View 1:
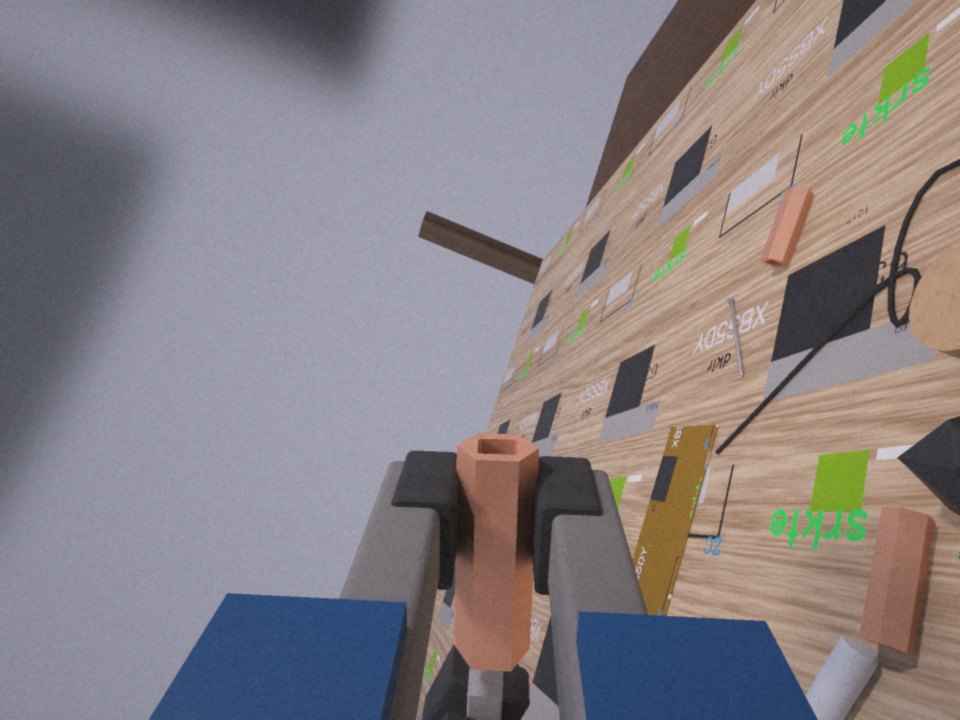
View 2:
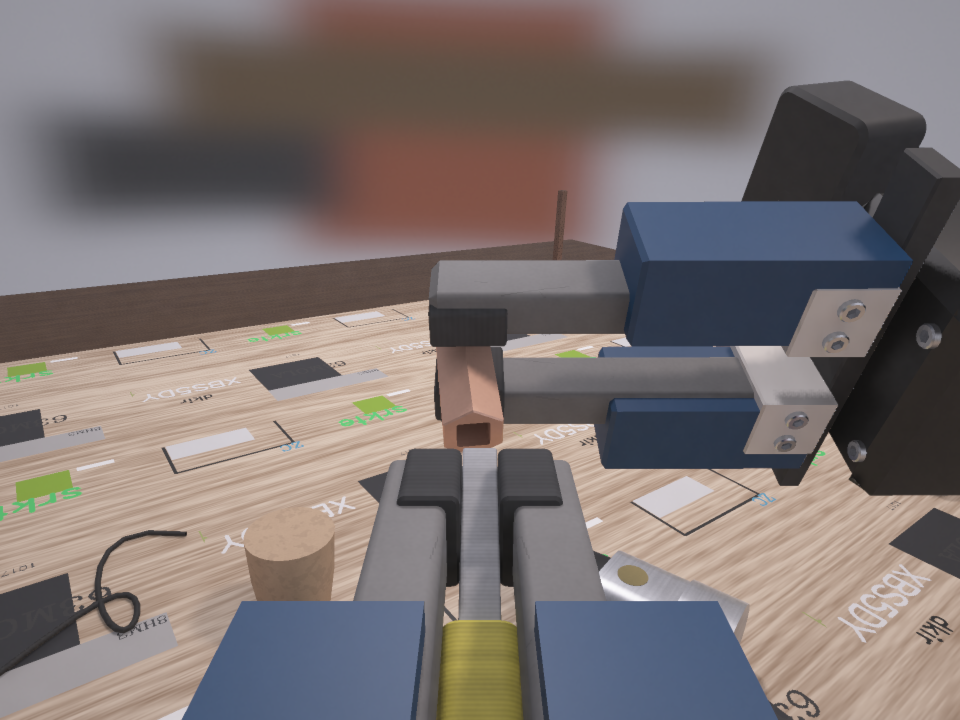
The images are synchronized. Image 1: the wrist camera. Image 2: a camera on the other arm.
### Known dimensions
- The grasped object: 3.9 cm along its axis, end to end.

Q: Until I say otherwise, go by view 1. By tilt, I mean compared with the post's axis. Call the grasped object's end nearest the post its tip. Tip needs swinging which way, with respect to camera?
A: Away from the camera.
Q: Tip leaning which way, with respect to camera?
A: Toward the camera.
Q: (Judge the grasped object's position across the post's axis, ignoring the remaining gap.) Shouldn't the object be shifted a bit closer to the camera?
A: Yes
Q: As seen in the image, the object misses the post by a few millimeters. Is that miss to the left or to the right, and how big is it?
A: To the right, 0.8 mm
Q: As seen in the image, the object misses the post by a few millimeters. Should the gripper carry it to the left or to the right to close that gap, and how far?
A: To the left, 0.8 mm
